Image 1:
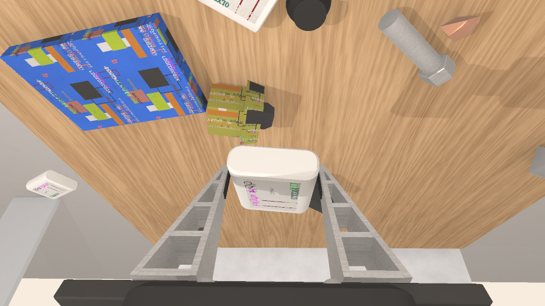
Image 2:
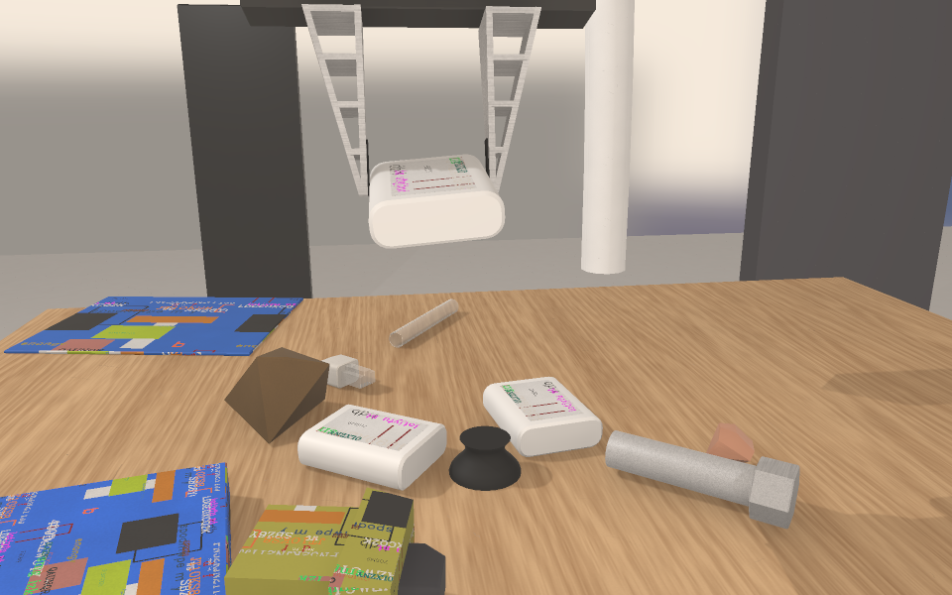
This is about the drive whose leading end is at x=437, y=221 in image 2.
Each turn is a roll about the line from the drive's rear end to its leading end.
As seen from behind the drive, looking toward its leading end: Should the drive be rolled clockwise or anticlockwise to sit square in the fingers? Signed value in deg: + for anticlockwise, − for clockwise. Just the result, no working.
5
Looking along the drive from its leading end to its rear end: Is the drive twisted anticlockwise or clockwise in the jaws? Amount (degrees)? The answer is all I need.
Anticlockwise, 5°
